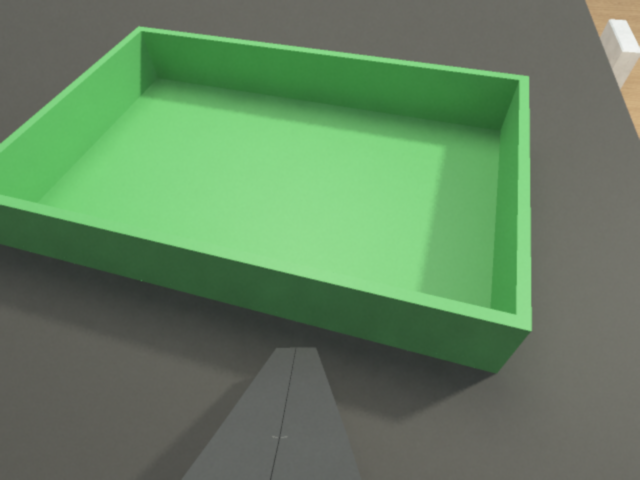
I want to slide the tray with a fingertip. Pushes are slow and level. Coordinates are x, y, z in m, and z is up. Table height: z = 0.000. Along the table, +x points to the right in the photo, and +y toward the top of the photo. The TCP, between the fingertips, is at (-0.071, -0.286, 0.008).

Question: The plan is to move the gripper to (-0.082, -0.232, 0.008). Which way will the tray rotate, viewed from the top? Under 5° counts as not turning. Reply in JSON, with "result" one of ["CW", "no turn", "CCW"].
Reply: {"result": "no turn"}

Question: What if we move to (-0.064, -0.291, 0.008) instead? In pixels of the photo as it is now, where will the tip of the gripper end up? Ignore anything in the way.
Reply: (318, 374)

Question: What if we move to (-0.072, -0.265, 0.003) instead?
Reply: (296, 310)

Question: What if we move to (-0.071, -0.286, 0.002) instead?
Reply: (298, 369)
